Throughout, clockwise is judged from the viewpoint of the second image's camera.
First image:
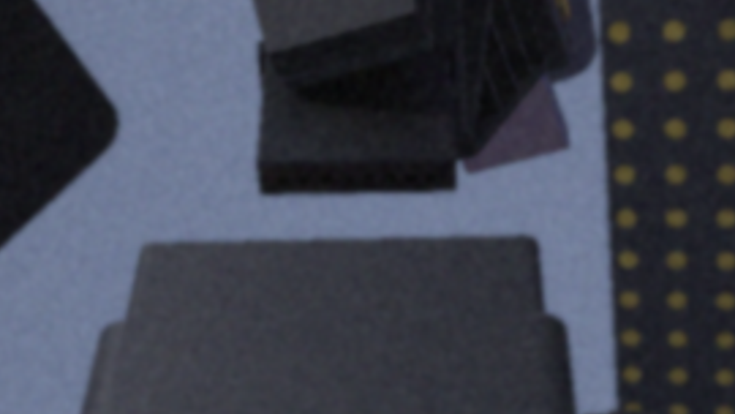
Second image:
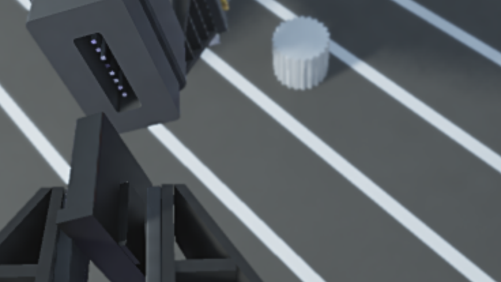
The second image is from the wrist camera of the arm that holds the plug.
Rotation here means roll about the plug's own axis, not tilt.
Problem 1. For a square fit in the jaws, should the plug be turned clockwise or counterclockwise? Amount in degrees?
clockwise, 20°
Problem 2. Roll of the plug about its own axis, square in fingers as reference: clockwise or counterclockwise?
counterclockwise
